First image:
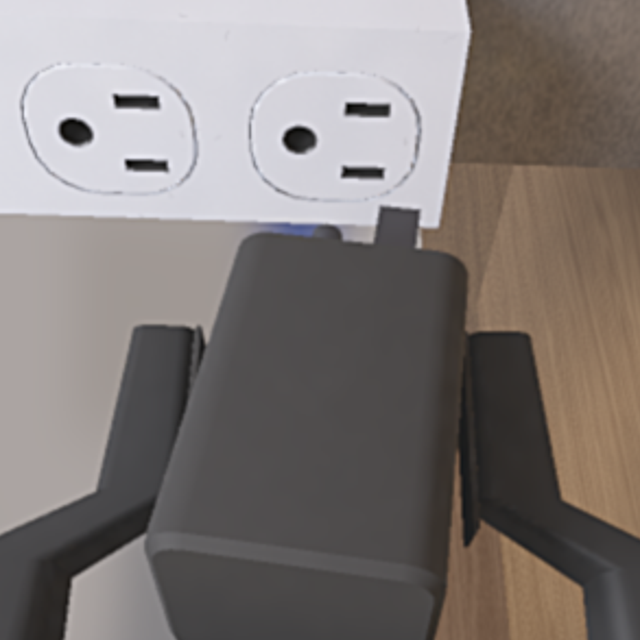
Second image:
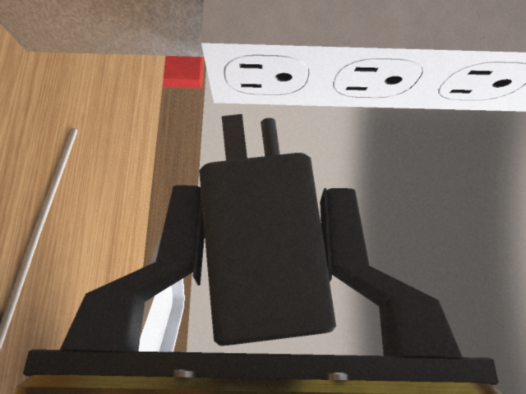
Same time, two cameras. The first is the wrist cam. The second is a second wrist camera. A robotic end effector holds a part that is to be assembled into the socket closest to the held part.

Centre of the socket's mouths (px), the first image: (334, 141)
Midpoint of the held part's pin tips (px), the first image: (365, 236)
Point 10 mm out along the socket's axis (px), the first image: (334, 179)
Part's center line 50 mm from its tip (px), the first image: (314, 510)
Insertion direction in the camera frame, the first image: [0.01, -0.76, 0.65]
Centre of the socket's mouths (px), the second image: (266, 76)
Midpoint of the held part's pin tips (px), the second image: (249, 122)
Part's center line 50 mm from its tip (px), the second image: (268, 281)
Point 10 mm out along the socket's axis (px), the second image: (265, 104)
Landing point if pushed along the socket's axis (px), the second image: (250, 69)
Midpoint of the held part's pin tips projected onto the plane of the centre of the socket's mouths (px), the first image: (363, 164)

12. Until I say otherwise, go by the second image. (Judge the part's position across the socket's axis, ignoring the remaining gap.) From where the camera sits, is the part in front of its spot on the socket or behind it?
in front

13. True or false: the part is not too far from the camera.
True

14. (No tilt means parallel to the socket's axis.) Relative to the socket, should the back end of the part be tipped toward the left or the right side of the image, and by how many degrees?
Toward the left side, 8 degrees

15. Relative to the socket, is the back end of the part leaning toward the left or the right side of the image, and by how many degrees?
Toward the right side, 8 degrees

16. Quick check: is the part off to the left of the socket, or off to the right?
It's off to the left.

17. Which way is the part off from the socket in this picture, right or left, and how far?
Left, 5.2 mm

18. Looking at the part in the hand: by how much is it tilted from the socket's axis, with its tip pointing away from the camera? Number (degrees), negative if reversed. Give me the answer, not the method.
0

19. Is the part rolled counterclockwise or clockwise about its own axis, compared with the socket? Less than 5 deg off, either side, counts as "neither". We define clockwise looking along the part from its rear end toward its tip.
neither

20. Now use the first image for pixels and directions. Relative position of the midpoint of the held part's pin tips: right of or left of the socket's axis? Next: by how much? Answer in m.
Right, 0.0050 m
